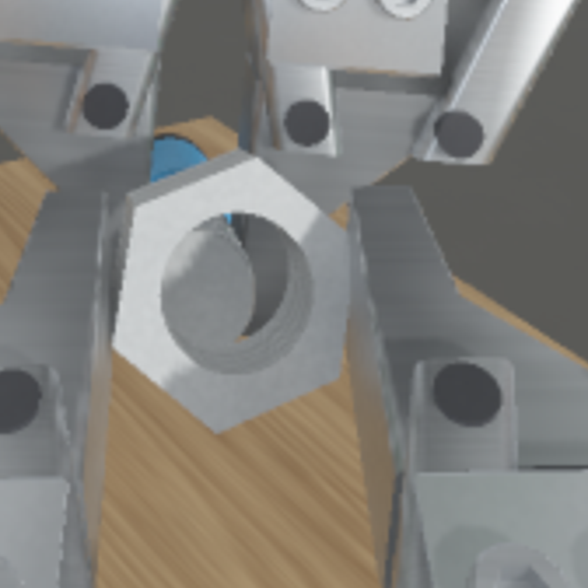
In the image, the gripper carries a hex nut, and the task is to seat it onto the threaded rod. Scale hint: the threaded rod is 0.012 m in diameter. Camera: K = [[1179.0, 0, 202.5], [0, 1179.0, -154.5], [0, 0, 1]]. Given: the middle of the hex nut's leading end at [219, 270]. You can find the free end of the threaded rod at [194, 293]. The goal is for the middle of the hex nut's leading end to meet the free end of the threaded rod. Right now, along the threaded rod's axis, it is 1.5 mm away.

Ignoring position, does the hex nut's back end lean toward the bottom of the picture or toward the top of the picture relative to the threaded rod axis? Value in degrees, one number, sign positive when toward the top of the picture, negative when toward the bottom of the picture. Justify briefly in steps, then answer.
Leading end at [219, 270]
10 mm back along its center line: [237, 292]
If it were straight, that would be at [228, 293]
The difference has a component of 0.7 px toward the top of the picture
At about 12.53 px/mm, that's 0.7 / 12.53 = 0.1 mm
Its back end leans asin(0.1 / 10) = 1° that way, so its leading end points toward the bottom of the picture
Answer: 1
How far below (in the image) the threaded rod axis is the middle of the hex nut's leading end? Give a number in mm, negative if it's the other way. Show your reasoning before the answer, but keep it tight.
Leading end at [219, 270], threaded rod at [194, 293]
Gap along the axis ≈ 1.5 mm
Pushed straight on, it lands at [218, 267]
Its miss has a component of 25.8 px toward the top of the picture
Scale that way ≈ 11.25 px/mm
Offset = 25.8 / 11.25 = 2.3 mm
Answer: -2.3
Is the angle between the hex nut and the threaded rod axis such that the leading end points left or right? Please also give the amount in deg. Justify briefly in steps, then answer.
Leading end at [219, 270]
10 mm back along its center line: [237, 292]
If it were straight, that would be at [228, 293]
The difference has a component of 8.8 px right
At about 11.91 px/mm, that's 8.8 / 11.91 = 0.7 mm
Its back end leans asin(0.7 / 10) = 4° that way, so its leading end points left
Answer: 4° left
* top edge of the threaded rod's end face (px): [194, 229]
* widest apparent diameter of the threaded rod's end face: 130 px
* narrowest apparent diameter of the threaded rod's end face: 123 px
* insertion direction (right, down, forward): [-0.06, 0.16, 0.98]
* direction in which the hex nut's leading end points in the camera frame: [-0.13, 0.17, 0.98]
